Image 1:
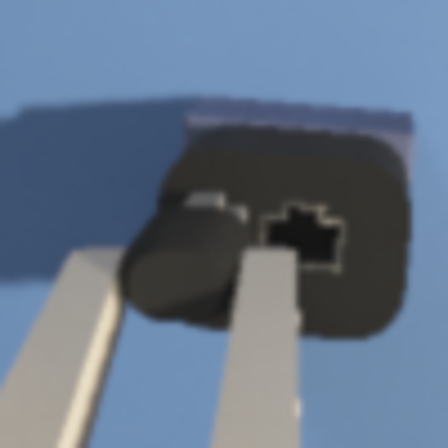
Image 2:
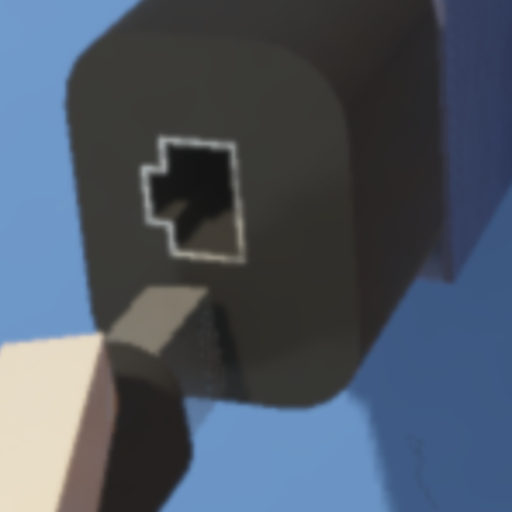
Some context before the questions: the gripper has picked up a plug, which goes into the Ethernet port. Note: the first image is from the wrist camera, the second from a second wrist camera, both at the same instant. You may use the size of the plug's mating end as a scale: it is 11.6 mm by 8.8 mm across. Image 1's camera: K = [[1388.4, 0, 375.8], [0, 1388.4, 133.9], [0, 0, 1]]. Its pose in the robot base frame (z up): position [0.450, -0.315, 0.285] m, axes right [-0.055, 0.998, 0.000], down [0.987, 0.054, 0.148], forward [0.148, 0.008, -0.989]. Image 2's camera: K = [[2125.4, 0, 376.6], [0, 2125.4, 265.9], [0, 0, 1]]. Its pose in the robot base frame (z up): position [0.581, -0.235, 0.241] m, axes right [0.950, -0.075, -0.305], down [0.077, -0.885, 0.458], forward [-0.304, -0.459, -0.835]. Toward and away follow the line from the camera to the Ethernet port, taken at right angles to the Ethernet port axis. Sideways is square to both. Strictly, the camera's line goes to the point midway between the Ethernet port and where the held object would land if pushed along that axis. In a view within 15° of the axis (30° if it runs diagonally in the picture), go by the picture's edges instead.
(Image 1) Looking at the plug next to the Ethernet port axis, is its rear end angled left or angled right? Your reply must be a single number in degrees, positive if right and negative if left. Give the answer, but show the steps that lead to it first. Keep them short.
Leading end at (209, 226)
30 mm back along its center line: (183, 273)
If it were straight, that would be at (183, 273)
The difference has a component of 0.0 px right
At about 7.34 px/mm, that's 0.0 / 7.34 = 0.0 mm
Its rear end leans asin(0.0 / 30) = 0° that way
So: 0
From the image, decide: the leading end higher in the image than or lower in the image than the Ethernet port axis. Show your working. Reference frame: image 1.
Leading end at (209, 226), Ethernet port at (301, 242)
Gap along the axis ≈ 2.3 mm
Pushed straight in, it lands at (211, 223)
Its miss has a component of 19.3 px up in the image
Scale that way ≈ 6.14 px/mm
Offset = 19.3 / 6.14 = 3.1 mm
So: Higher
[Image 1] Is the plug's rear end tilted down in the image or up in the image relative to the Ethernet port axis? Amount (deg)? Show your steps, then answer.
Leading end at (209, 226)
30 mm back along its center line: (183, 273)
If it were straight, that would be at (183, 273)
The difference has a component of 0.0 px down in the image
At about 7.15 px/mm, that's 0.0 / 7.15 = 0.0 mm
Its rear end leans asin(0.0 / 30) = 0° that way
So: 0 degrees
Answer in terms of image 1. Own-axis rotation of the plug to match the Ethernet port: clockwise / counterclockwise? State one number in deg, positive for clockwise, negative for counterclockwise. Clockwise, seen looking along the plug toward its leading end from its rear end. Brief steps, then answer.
Across its leading end, its midline runs from (172, 226) to (246, 226)
Matched to the Ethernet port, that would run from (172, 223) to (246, 229)
So it's rolled about 5° counterclockwise
So: 5
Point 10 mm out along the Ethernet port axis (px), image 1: (297, 257)
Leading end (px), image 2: (188, 337)
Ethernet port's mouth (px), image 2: (202, 200)
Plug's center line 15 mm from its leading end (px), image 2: (129, 413)
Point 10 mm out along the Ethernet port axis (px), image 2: (163, 246)
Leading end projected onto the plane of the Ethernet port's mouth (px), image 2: (197, 326)
